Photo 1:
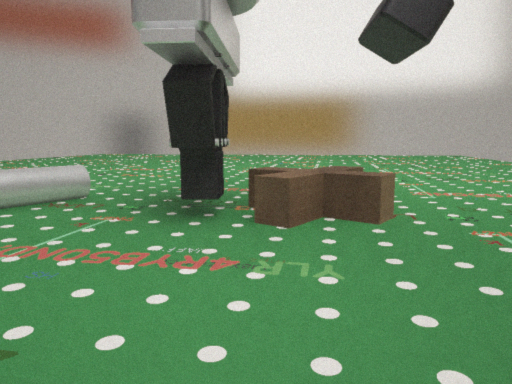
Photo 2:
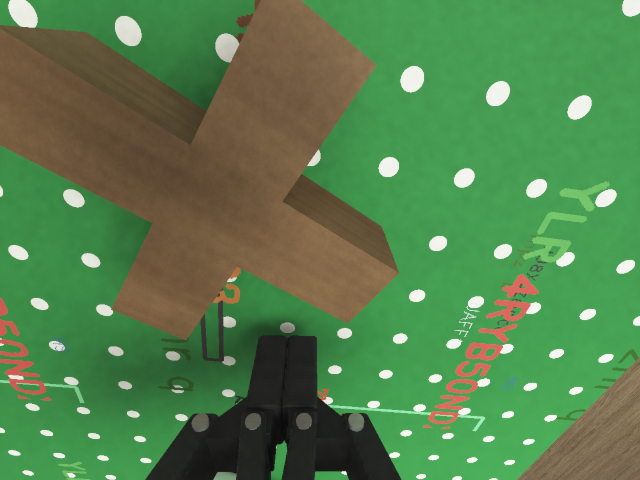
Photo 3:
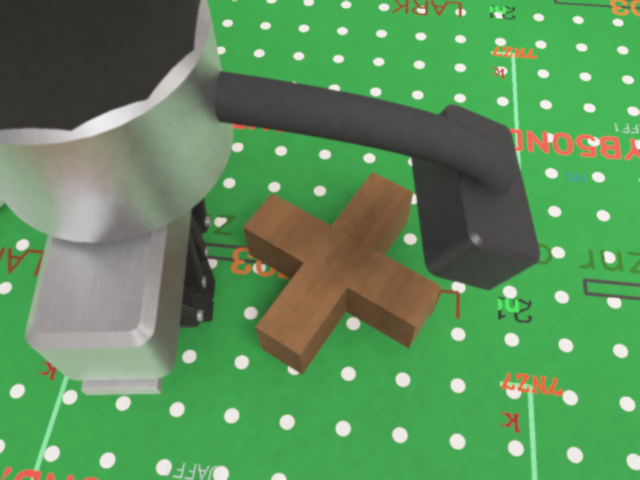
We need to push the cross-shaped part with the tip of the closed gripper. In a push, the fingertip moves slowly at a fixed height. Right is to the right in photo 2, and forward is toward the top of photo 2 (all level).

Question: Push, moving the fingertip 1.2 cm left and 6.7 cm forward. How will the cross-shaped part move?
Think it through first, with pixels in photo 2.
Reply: The push goes from [288, 354] to [234, 199].
In photo 2, it goes mostly up.
The center of mass is at [229, 191].
The push's line passes through the center of mass.
Pushing up, through the center of mass, slides it with almost no turn.
Answer: It slides along with almost no turn.

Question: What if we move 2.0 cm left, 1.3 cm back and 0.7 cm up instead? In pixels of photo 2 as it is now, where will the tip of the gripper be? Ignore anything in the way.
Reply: [238, 389]

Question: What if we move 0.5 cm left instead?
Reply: [276, 355]

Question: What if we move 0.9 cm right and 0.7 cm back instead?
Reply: [311, 365]

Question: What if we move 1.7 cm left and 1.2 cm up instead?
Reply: [239, 383]
